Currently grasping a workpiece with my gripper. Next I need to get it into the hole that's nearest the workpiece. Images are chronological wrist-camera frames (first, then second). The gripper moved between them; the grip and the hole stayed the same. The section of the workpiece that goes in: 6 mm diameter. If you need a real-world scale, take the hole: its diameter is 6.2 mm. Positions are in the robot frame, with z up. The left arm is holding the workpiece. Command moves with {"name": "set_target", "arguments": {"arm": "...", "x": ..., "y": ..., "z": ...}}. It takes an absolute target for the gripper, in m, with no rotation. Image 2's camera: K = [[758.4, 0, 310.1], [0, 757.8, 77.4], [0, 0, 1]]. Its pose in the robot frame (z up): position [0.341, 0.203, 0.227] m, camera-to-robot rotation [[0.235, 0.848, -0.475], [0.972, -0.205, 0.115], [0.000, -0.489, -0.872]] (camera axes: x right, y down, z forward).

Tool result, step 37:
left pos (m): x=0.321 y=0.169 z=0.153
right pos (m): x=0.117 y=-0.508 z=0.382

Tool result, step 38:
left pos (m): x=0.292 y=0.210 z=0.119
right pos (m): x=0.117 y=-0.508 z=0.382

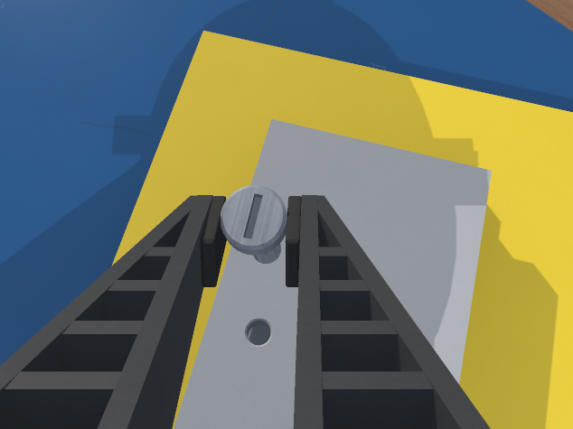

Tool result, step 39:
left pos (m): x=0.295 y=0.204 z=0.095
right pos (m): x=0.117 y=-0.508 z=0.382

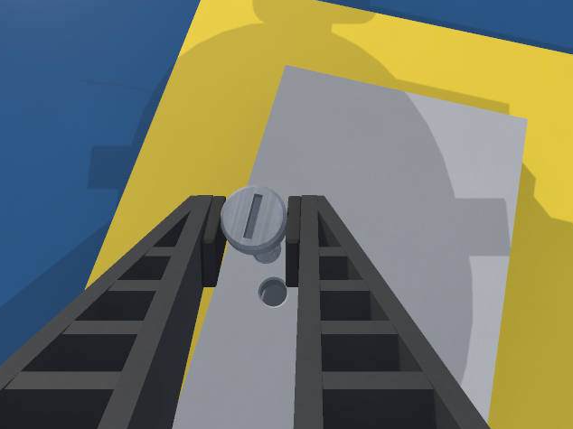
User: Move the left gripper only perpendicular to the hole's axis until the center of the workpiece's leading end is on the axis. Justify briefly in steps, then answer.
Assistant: Now at x=0.295 y=0.204 z=0.095
Move by x=0.001 y=0.000 z=0.000
x: 0.295 + 0.001 = 0.296
y: 0.204 + 0.000 = 0.204
z: 0.095 + 0.000 = 0.095
Answer: {"name": "set_target", "arguments": {"arm": "left", "x": 0.296, "y": 0.204, "z": 0.095}}
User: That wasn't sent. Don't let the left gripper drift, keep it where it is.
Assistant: {"name": "set_target", "arguments": {"arm": "left", "x": 0.295, "y": 0.204, "z": 0.095}}
